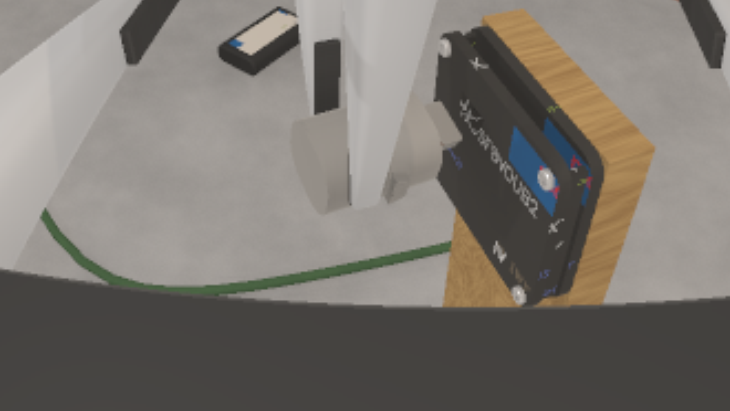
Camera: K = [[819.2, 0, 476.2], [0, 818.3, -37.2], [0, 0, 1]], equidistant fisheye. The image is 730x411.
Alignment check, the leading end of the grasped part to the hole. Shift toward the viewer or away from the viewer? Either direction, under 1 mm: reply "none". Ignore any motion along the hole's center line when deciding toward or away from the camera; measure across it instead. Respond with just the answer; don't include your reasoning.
away
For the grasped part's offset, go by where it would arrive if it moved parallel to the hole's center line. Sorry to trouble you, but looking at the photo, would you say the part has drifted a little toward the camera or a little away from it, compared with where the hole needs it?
toward
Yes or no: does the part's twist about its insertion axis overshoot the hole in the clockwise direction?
Yes
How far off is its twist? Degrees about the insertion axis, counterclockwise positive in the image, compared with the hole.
-15.4
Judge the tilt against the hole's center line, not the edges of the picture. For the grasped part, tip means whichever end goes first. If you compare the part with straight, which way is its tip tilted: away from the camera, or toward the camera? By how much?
Away from the camera, 3.7 degrees
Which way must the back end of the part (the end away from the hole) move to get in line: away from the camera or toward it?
Away from the camera
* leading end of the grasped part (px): (449, 125)
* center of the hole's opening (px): (470, 113)
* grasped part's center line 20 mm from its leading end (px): (393, 142)
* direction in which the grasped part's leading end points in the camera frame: [0.84, -0.18, 0.51]
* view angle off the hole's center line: 66.3°
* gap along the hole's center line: 10.0 mm
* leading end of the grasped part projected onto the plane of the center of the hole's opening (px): (477, 118)
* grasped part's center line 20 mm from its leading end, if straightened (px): (390, 139)
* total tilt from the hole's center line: 5.2°
